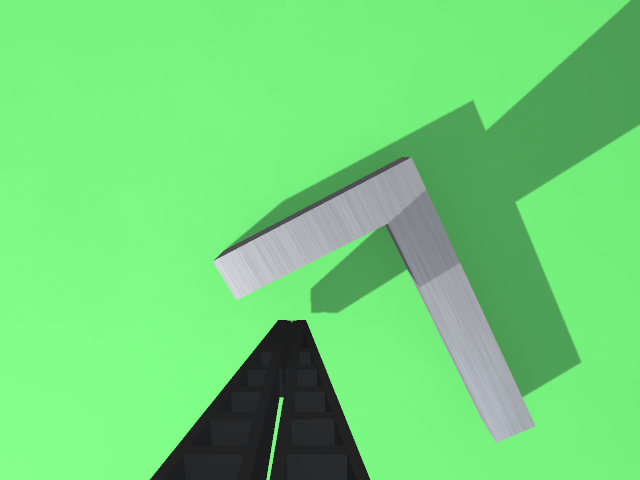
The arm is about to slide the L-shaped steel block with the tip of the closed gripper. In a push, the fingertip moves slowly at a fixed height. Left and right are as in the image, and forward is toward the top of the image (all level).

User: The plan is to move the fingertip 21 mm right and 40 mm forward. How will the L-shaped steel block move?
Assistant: It slides, and turns clockwise by about 20° (seen from above).

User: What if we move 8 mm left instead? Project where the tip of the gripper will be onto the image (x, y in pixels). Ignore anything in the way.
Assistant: (268, 332)

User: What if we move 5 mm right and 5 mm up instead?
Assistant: (306, 340)
